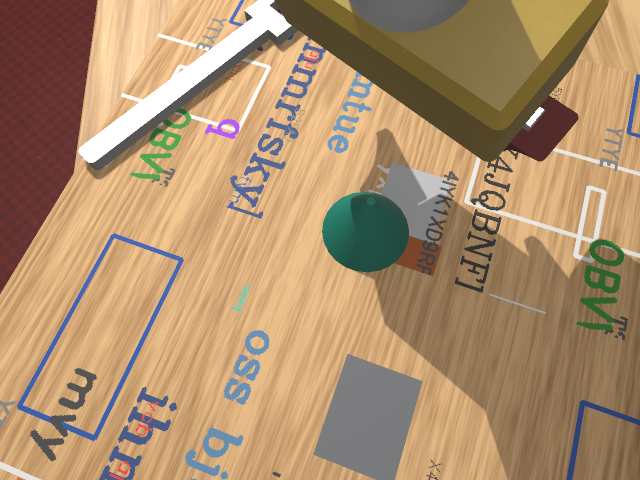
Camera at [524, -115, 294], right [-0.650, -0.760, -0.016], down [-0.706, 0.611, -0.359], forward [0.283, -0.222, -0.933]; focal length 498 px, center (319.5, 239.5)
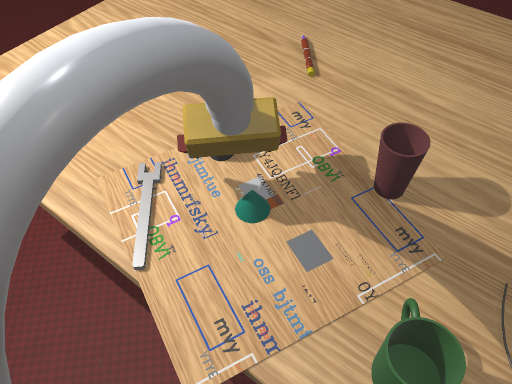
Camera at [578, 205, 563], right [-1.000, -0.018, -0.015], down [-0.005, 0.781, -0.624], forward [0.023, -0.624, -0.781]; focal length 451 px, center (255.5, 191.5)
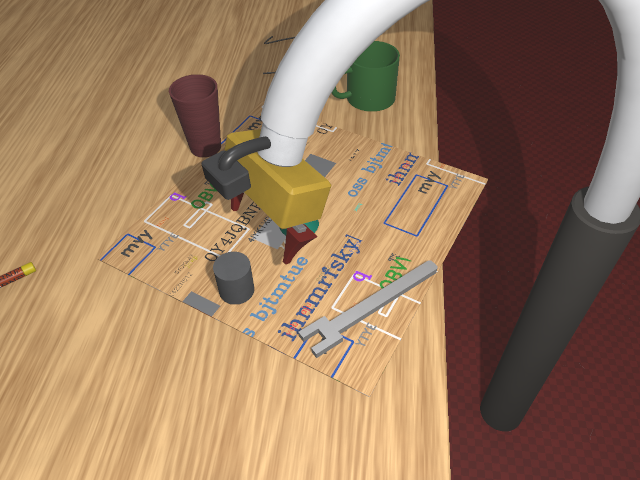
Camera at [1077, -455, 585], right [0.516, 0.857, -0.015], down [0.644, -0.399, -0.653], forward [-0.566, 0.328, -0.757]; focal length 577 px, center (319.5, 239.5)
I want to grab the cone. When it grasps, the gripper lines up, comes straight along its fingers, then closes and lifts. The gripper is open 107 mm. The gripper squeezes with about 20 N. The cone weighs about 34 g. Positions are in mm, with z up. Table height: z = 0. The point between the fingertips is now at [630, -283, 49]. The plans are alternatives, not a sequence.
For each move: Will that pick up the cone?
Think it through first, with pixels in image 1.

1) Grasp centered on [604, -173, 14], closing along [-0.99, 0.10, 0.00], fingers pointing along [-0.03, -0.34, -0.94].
Open fingertips: [265, 189] and [367, 328]
Their height above the table: 14 mm
Way in: clear.
Between the pads: nothing. They close 22 mm to the side of it.
Answer: No.

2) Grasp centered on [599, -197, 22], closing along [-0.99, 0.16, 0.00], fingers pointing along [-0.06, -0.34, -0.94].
Open fingertips: [304, 162] and [402, 307]
Their height above the table: 22 mm
Way in: clear.
The fingers overlap it by 5 mm from their tips.
They meet a corner or a slope.
That's too steep for friction to hold.
Answer: No.
